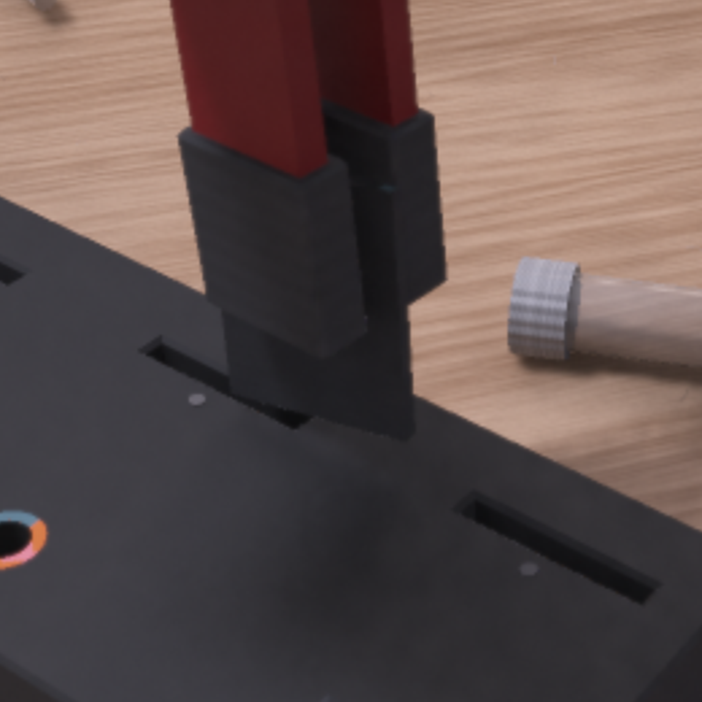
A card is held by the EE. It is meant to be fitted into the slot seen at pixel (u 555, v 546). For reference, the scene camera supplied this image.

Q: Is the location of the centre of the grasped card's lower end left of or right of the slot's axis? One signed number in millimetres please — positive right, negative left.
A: -26.0

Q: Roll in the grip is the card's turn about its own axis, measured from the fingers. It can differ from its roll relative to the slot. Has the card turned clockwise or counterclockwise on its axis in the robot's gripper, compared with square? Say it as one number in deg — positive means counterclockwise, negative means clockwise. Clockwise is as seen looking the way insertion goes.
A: 14

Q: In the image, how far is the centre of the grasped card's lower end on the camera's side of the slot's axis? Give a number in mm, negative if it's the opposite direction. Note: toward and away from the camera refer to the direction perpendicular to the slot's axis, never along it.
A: -21.1

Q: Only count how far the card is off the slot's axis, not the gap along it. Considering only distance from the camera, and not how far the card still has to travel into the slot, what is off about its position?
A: It is too far from the camera

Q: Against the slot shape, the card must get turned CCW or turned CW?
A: CW

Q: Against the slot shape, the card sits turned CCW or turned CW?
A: CCW

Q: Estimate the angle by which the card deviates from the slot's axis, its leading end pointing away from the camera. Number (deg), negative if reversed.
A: -7

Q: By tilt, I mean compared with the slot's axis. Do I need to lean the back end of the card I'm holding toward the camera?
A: Yes.

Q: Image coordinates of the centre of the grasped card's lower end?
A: (322,414)

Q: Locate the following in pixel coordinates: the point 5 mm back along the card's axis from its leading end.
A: (319,378)

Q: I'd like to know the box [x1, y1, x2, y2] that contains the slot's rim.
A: [458, 494, 656, 601]

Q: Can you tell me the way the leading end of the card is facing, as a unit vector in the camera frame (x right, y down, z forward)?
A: [-0.02, 0.85, 0.53]

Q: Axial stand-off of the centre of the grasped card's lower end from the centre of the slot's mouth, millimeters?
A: 2.9 mm

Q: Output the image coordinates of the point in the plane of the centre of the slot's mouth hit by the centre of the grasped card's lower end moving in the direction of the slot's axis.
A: (323,433)
